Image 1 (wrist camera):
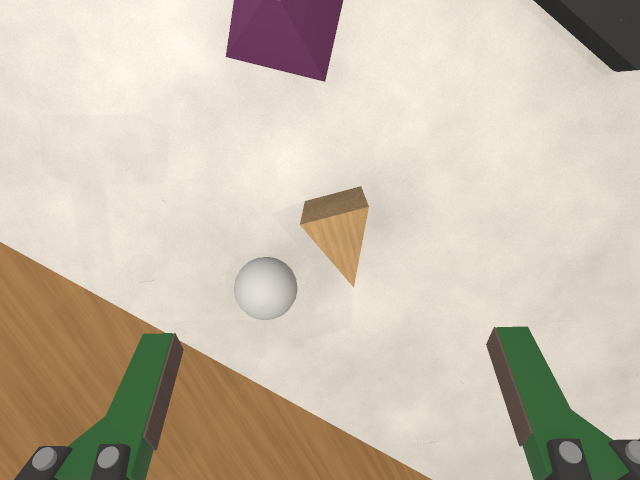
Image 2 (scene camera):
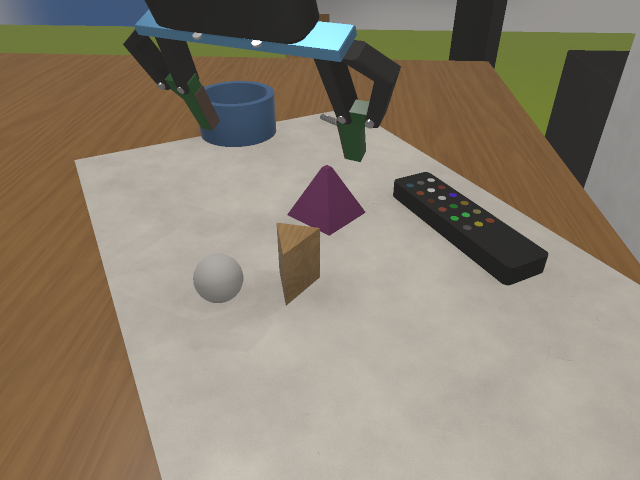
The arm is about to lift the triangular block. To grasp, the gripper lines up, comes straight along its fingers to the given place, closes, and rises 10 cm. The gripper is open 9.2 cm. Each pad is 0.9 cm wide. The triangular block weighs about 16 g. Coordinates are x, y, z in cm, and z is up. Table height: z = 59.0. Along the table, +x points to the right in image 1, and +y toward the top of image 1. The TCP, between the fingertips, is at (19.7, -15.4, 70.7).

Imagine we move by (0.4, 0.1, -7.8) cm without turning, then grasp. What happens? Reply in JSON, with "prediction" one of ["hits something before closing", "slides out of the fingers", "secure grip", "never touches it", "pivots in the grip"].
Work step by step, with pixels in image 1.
Open fingertips: (242, 248) and (436, 244)
Their height above the table: 3.9 cm
Way in: clear.
The fingers overlap it by 0.9 cm from their tips.
Width at the pads: 2.0 cm
Once gripped, the pads press on it about 25° from head-on.
Weight: about 16 g
Center of mass: (339, 226)
The pads can hold that.
Answer: {"prediction": "secure grip"}
